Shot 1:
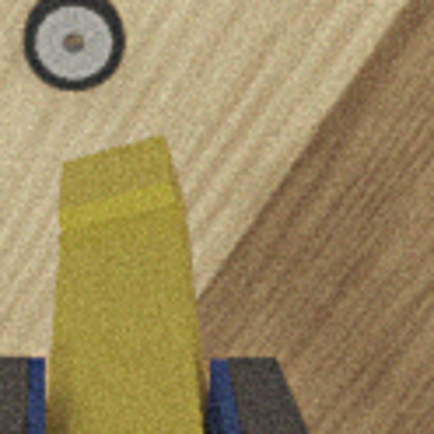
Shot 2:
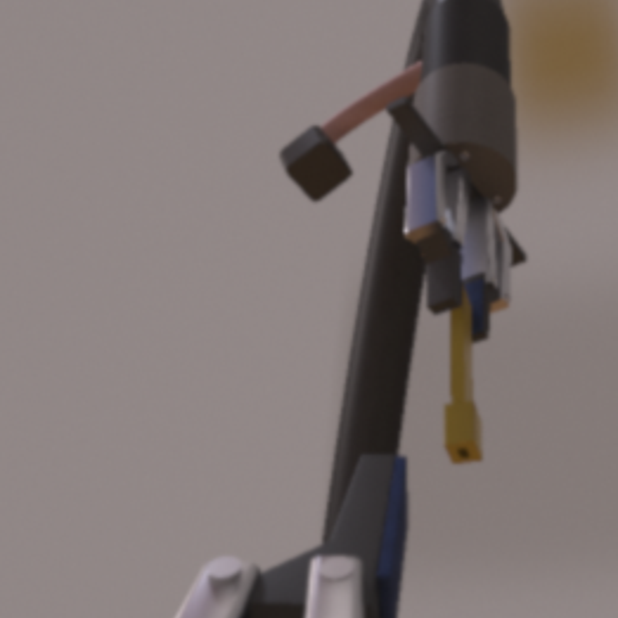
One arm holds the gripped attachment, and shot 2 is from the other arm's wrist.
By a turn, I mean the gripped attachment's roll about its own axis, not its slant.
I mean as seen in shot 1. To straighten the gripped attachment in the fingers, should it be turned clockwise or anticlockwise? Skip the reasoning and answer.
clockwise
